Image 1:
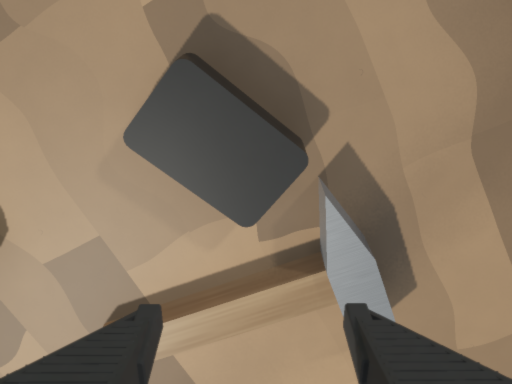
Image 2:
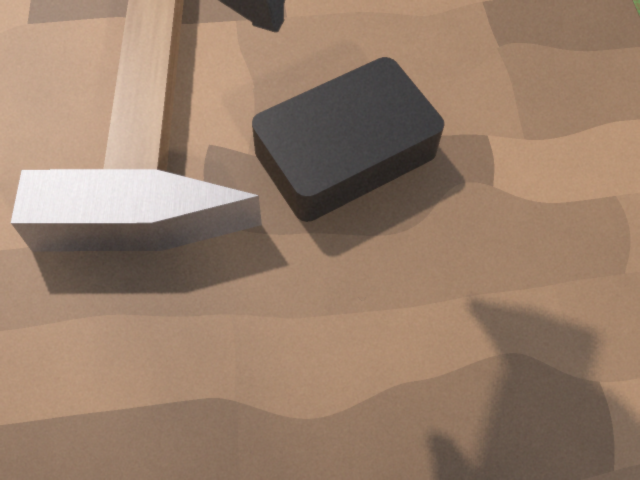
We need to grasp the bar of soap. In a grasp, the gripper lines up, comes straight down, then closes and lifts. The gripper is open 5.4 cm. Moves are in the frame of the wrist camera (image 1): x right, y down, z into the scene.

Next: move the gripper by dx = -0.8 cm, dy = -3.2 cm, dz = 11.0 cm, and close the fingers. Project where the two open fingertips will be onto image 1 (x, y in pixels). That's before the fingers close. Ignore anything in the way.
(190, 200) and (289, 200)

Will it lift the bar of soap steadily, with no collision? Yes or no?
No

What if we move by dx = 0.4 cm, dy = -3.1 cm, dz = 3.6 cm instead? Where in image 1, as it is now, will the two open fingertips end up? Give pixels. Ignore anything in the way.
(193, 206) and (336, 205)

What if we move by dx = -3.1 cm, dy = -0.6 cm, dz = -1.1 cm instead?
(41, 303) and (238, 302)

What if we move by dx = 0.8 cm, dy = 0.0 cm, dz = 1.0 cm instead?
(193, 307) and (362, 306)

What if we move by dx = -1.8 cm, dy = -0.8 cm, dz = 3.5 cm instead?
(135, 267) and (278, 267)
